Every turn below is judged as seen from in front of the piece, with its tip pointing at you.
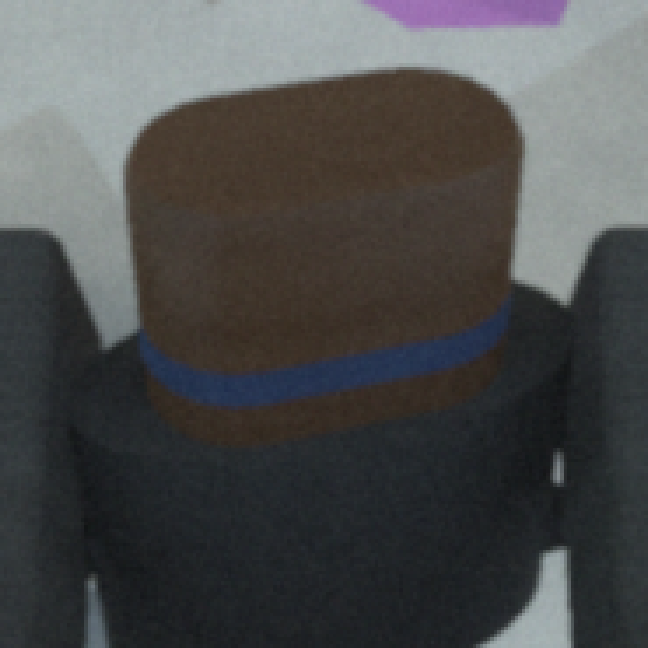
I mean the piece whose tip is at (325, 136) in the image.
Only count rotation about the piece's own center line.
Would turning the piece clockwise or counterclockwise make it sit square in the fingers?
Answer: clockwise
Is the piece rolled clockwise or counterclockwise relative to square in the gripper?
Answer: counterclockwise
